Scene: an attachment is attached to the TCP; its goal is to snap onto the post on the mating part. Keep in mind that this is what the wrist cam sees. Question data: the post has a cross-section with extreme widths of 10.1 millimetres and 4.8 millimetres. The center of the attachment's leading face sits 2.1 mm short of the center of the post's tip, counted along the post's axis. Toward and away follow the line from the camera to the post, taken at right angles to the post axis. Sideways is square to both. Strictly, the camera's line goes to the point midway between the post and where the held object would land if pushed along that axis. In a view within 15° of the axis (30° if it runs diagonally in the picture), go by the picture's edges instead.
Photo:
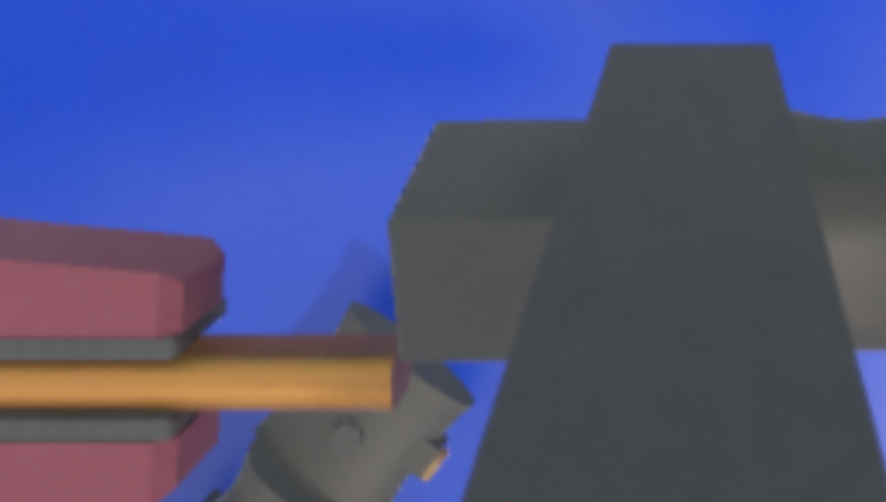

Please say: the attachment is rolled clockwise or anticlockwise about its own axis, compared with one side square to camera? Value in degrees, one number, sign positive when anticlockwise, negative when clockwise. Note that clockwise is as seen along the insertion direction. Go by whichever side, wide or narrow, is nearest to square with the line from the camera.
30

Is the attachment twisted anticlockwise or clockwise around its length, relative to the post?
Anticlockwise

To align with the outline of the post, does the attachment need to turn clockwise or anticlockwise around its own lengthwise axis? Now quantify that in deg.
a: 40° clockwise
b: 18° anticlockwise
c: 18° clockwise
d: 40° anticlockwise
c

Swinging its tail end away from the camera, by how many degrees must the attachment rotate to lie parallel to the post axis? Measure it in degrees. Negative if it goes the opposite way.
4

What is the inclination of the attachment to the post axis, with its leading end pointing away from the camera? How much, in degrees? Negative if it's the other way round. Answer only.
4

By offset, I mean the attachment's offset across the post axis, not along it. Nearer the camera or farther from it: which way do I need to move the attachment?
Farther from it.

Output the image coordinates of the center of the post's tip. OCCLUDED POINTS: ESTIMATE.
(402, 370)

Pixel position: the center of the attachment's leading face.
(418, 234)

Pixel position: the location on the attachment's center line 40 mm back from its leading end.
(875, 230)

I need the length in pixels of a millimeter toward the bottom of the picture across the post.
12.1

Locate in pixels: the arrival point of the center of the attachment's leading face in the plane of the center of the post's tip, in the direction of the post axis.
(395, 234)

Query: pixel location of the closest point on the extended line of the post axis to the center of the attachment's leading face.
(425, 370)

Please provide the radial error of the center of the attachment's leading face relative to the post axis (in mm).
13 mm

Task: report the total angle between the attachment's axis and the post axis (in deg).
4°
